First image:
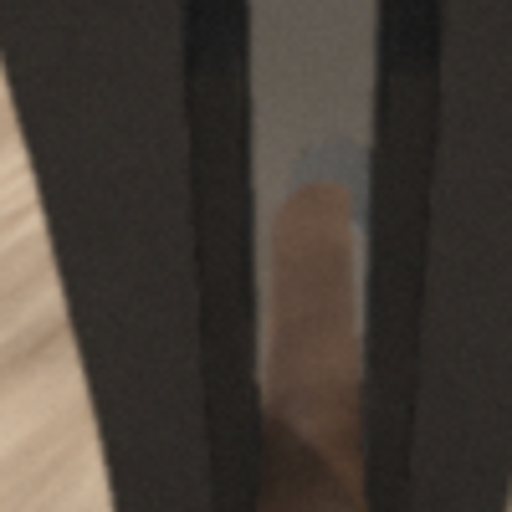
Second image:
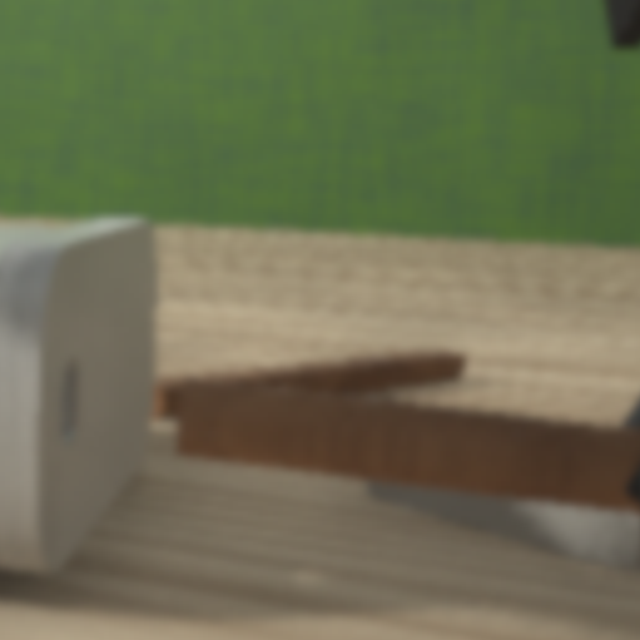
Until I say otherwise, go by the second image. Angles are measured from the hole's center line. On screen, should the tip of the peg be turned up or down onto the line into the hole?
down
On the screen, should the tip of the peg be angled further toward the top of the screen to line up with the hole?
No
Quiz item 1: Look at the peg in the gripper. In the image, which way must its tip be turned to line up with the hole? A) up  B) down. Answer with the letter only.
B
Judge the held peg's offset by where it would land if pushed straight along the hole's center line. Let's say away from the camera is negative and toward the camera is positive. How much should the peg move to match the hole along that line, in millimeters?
-1.3 mm
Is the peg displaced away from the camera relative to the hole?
No
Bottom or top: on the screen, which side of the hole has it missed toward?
bottom
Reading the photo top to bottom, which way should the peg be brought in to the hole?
Toward the top
